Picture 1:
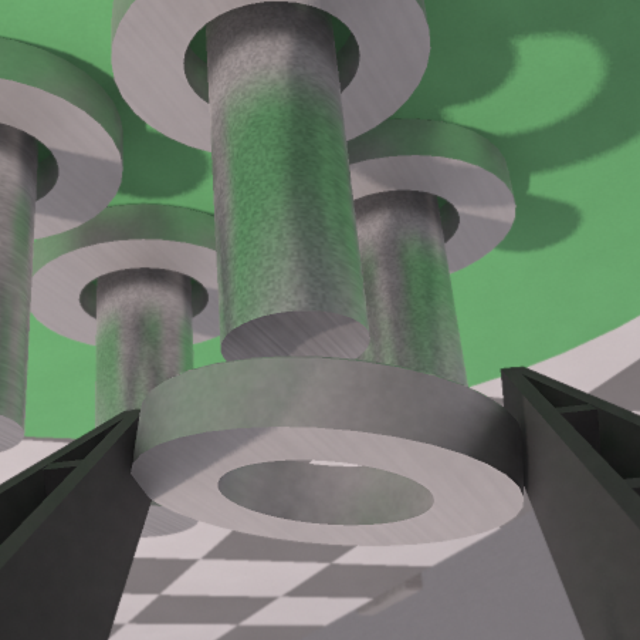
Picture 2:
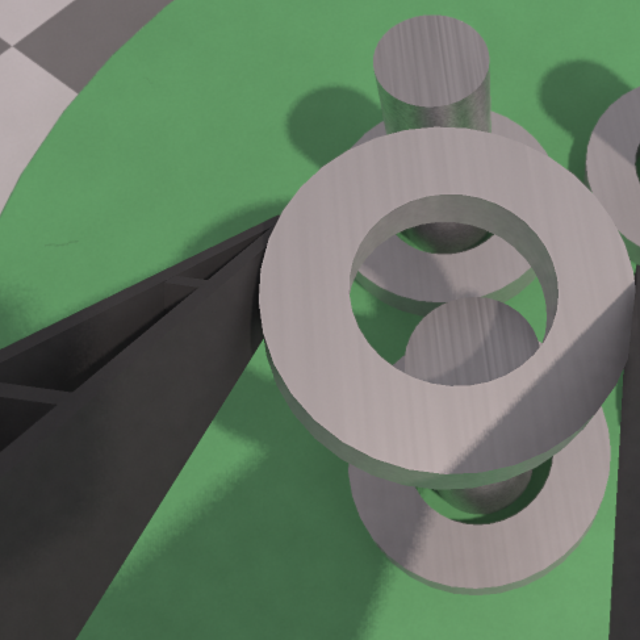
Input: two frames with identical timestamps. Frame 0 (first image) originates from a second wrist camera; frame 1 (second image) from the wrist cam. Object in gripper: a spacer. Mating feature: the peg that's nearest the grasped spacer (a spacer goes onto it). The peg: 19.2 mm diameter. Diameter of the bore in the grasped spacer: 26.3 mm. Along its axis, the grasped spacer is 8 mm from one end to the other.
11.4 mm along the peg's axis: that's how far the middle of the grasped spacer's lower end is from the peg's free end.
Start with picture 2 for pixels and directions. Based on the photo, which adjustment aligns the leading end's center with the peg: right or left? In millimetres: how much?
2.5 mm right
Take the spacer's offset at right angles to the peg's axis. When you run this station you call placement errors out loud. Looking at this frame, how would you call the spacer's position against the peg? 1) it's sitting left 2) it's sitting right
1
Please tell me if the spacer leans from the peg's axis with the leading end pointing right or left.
left
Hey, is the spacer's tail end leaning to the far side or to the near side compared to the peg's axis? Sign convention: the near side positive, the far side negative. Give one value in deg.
2.0
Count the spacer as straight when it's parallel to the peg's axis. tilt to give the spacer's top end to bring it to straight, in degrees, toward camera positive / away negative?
-2.0°
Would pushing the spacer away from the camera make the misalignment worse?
Yes
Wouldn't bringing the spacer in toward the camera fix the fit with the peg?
Yes
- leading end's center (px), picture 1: [329, 432]
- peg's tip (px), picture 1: [295, 345]
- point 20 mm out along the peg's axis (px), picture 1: [308, 496]
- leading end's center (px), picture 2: [449, 309]
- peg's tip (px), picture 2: [473, 359]
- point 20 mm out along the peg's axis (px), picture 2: [468, 301]
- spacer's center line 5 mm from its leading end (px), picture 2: [453, 295]
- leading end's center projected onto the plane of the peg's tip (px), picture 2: [453, 341]
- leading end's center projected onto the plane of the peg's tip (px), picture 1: [321, 349]
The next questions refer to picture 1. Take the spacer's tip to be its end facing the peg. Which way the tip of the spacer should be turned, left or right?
It should be turned to the left.
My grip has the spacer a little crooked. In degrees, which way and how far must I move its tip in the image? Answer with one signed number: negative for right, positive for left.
9.0°
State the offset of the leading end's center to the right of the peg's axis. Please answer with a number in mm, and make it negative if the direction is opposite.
3.3
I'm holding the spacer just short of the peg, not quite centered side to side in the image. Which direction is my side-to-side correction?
Leftward.
